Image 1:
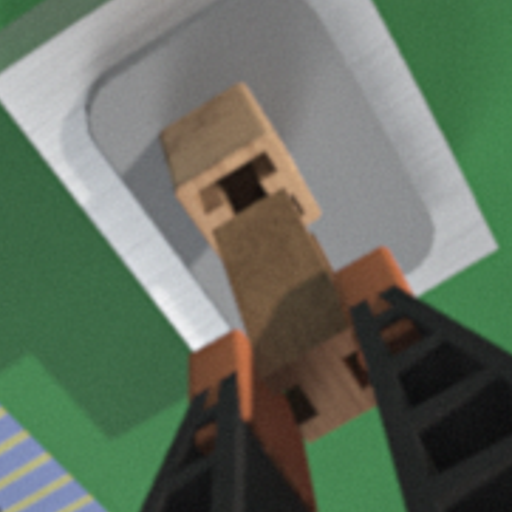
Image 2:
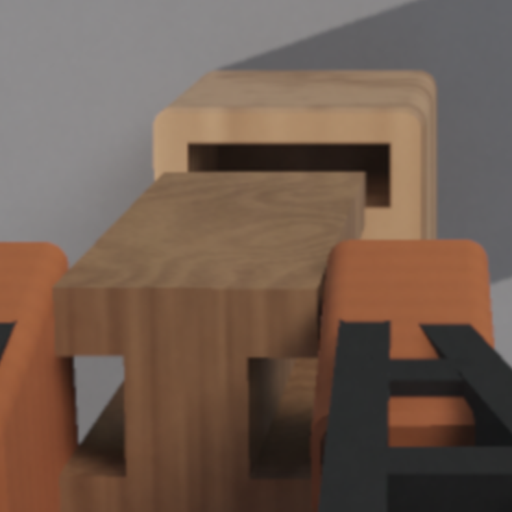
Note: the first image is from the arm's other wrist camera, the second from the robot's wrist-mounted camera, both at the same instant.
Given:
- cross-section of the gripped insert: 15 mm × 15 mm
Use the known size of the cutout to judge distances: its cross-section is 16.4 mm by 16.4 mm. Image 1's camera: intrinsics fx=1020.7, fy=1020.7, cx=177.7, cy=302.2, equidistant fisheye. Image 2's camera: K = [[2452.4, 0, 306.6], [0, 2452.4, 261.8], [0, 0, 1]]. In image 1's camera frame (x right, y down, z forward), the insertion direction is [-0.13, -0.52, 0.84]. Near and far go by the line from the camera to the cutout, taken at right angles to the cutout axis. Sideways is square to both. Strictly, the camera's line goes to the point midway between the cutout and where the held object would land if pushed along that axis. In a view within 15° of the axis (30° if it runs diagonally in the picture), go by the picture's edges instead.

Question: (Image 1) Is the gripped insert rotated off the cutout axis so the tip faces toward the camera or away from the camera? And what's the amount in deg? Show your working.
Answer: If it were straight, the gripped insert would be seen about 31° from end-on
It's seen about 31° from end-on
Its rear end leans 31 - 31 = 0°
=> 0°
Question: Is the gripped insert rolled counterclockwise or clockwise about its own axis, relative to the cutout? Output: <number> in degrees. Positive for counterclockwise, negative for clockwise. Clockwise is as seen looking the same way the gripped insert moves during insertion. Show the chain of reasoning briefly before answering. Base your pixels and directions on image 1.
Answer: Across its tip, its midline runs from (232, 260) to (303, 217)
Matched to the cutout, that would run from (232, 260) to (303, 217)
So it's rolled about 0°
=> 0
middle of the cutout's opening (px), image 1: (249, 204)
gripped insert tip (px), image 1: (267, 239)
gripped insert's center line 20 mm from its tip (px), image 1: (292, 296)
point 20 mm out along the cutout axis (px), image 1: (270, 254)
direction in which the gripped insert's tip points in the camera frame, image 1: [-0.13, -0.52, 0.84]
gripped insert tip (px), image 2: (265, 271)
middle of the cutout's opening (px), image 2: (289, 243)
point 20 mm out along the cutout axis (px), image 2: (265, 290)
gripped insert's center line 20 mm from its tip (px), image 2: (235, 326)
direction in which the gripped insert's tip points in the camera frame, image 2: [0.08, -0.18, 0.98]
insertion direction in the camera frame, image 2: [0.08, -0.18, 0.98]
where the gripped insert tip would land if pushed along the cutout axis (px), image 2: (282, 239)
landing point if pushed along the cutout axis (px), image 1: (252, 204)
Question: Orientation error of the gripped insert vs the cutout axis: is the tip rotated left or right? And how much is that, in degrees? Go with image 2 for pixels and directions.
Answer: 0°
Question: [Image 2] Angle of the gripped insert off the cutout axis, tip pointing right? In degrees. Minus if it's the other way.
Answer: 0
